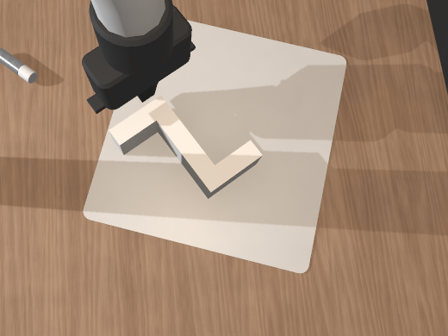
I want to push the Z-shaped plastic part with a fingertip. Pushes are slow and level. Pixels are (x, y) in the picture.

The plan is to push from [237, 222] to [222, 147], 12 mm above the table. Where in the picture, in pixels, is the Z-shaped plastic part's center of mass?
[184, 147]

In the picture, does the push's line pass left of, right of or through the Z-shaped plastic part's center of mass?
Right of it

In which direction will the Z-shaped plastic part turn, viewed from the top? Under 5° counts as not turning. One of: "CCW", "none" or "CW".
CCW
